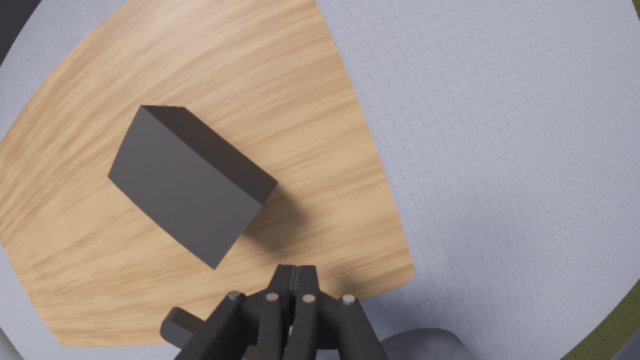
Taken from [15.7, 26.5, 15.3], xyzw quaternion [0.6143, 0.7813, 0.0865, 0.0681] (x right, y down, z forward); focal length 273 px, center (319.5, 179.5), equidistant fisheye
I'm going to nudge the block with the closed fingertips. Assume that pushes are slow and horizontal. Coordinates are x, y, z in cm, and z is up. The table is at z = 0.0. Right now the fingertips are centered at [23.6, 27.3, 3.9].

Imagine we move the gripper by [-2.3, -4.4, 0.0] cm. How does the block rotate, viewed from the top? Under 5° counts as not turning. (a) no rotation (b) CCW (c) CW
a

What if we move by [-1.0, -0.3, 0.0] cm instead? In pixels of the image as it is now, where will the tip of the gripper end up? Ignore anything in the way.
[296, 265]

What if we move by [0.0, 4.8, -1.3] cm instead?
[382, 286]

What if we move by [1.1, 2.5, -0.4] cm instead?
[339, 303]
